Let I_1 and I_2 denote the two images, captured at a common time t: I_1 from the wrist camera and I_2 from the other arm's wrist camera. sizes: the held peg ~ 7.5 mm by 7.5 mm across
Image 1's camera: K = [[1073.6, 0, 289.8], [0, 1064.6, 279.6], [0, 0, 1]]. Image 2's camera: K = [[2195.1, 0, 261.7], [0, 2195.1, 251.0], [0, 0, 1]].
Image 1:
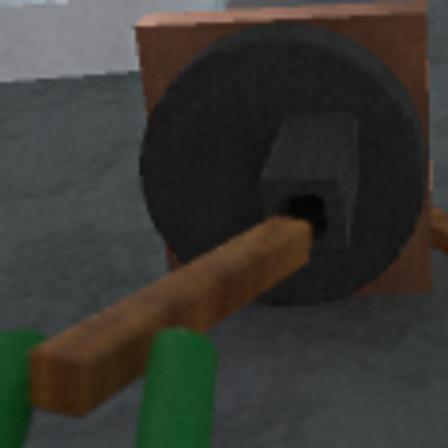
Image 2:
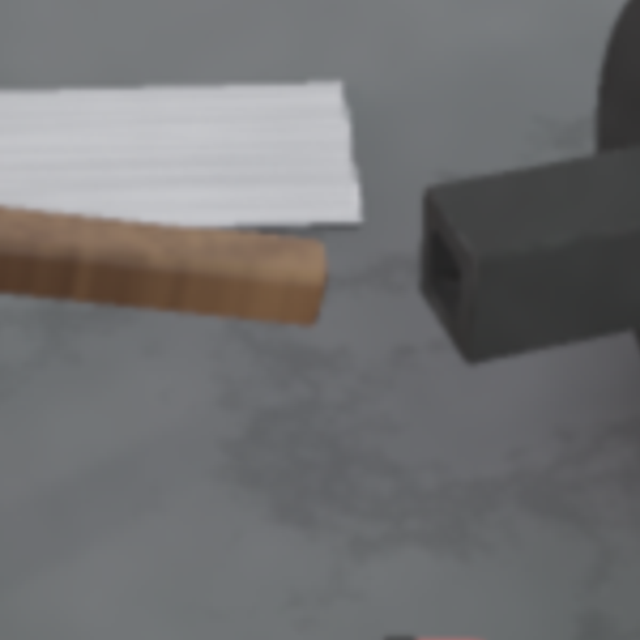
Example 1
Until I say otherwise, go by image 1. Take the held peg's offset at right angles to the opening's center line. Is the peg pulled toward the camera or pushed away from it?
pulled

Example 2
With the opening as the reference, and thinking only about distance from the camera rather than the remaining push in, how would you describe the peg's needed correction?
Further from the camera
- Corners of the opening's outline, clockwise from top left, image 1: (277, 195), (325, 194), (328, 238), (281, 239)
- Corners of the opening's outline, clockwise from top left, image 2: (432, 222), (461, 266), (457, 329), (429, 285)
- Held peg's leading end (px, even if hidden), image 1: (289, 240)

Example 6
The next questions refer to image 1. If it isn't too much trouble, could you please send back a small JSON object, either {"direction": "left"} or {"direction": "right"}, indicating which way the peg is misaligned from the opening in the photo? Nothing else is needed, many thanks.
{"direction": "left"}

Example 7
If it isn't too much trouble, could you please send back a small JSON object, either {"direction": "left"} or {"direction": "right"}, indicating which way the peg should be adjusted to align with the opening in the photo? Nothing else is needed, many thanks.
{"direction": "right"}
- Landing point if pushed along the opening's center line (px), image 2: (444, 259)
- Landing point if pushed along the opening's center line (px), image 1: (299, 206)

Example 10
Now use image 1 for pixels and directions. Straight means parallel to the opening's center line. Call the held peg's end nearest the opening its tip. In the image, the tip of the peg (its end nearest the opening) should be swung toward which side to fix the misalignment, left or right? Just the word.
left

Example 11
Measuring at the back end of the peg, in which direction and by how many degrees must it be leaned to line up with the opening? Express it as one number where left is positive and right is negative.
-16.6°
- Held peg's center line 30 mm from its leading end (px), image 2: (44, 254)
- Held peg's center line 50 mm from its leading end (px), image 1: (143, 330)

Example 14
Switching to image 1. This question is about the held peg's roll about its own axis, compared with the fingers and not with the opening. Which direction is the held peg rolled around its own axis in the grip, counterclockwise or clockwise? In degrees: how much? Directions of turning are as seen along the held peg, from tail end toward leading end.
Clockwise, 3.4°
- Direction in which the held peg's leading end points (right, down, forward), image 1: [0.36, -0.26, 0.89]
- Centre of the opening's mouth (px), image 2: (445, 275)
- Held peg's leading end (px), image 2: (319, 283)

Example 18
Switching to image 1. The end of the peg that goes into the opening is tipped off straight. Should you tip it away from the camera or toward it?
toward

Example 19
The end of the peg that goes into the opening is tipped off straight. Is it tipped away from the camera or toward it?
away
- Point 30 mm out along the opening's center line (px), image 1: (281, 292)
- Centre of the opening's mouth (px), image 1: (302, 217)
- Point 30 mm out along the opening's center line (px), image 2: (185, 328)
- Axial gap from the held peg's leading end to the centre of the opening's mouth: 14.6 mm

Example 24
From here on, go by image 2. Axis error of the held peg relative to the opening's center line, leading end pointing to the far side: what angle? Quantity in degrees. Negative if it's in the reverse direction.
-4.3

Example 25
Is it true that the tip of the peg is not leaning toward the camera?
No
